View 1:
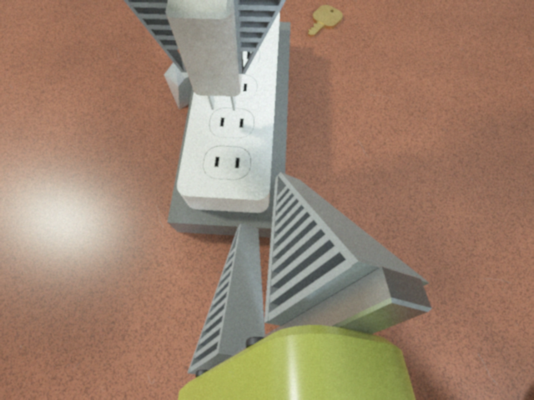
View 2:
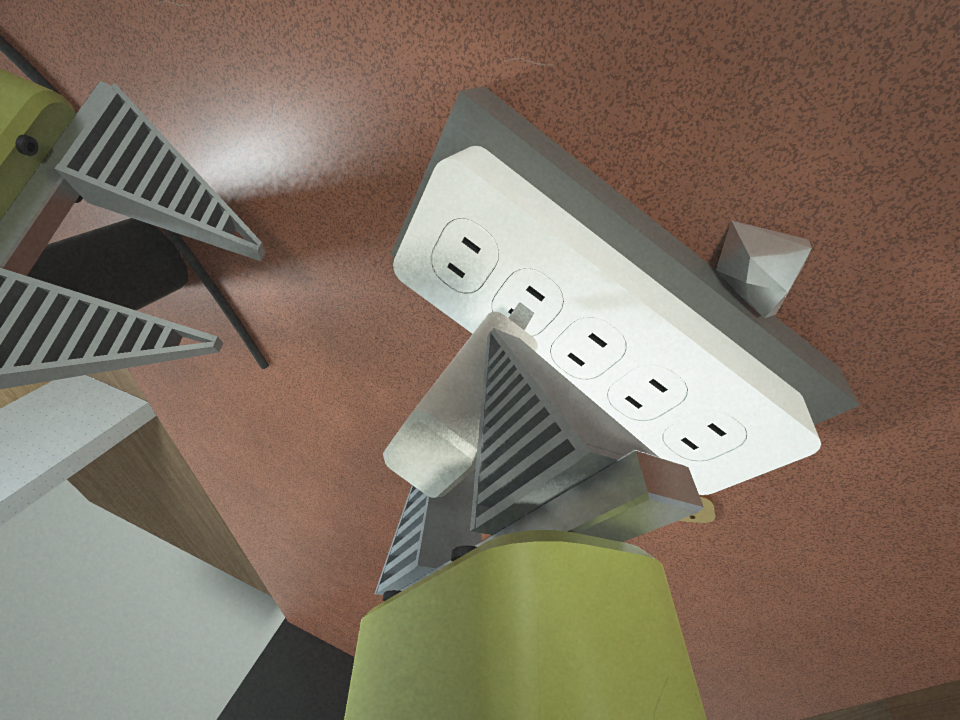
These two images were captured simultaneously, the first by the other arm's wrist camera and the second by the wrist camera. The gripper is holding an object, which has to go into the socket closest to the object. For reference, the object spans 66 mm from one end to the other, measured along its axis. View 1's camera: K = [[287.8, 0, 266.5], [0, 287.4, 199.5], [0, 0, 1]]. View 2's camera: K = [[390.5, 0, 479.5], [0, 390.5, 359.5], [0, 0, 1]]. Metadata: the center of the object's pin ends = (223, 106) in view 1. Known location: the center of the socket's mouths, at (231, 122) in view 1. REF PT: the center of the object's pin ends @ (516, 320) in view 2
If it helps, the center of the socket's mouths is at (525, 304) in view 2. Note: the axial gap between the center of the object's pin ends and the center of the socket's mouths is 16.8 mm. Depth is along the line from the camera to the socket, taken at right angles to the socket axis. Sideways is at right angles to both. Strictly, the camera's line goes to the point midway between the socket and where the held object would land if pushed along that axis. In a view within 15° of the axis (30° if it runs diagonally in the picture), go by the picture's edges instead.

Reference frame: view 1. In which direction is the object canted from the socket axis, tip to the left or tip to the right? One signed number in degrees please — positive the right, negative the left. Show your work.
Tip at (223, 106)
50 mm back along its center line: (207, 34)
If it were straight, that would be at (209, 31)
The difference has a component of 3.0 px to the left
At about 2.3 px/mm, that's 3.0 / 2.3 = 1.3 mm
Its back end leans asin(1.3 / 50) = 1° that way, so its tip points to the right
Final answer: 1
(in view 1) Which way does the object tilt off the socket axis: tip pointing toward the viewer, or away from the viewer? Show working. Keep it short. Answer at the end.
If it were straight, the object would be seen about 39° from end-on
It's seen about 38° from end-on
Its back end leans 39 - 38 = 1° toward the viewer, so its tip points away from the viewer
Final answer: Away
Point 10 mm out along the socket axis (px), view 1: (230, 112)
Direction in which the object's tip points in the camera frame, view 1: [0.00, 0.33, 0.95]
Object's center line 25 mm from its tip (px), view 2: (491, 360)
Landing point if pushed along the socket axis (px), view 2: (528, 298)
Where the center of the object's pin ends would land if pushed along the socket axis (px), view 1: (227, 123)
